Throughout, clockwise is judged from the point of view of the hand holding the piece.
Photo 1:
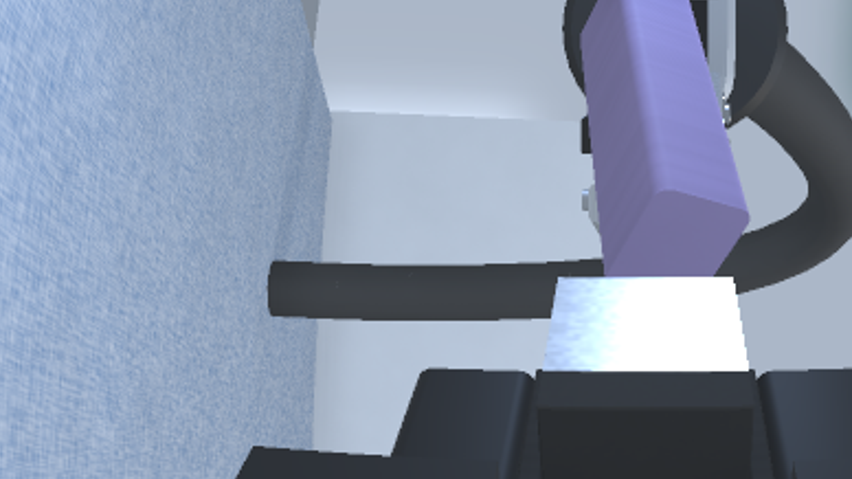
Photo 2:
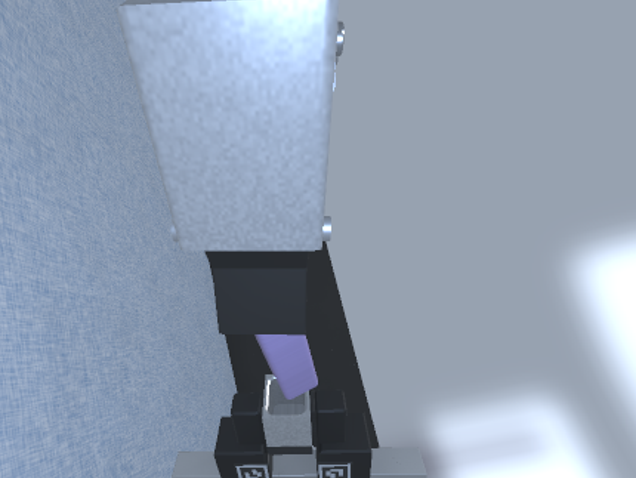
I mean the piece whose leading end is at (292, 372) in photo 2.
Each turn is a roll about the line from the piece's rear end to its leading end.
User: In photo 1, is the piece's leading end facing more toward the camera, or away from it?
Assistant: toward
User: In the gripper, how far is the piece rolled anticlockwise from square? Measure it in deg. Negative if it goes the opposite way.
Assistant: 20.7
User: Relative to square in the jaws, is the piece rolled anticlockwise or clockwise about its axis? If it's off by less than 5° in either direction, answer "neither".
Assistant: anticlockwise
